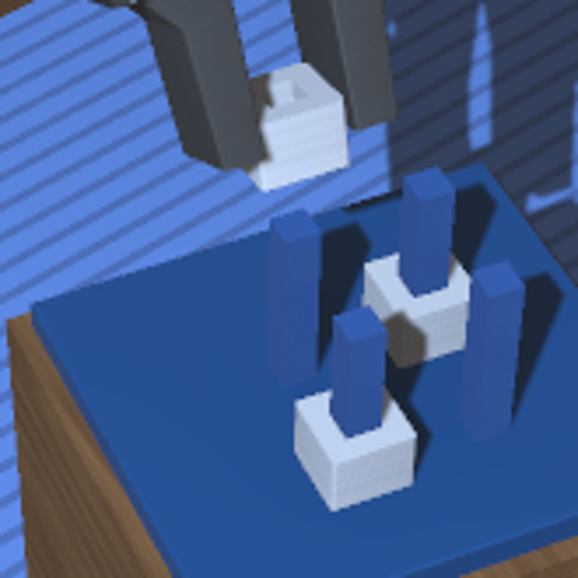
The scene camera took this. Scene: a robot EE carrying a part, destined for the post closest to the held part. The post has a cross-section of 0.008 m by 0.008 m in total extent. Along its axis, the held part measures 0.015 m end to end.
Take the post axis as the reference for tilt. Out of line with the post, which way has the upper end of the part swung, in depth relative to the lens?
Away from the lens

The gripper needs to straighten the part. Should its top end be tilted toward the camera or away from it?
toward

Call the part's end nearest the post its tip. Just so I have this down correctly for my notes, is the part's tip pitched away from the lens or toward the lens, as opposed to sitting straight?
Toward

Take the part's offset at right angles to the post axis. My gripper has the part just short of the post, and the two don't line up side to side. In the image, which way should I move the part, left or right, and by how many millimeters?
Right, 1.7 mm

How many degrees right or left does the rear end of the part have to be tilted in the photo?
6° right.

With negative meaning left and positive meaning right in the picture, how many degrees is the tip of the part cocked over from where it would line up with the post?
6°

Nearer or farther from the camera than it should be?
nearer

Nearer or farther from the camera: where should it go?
farther
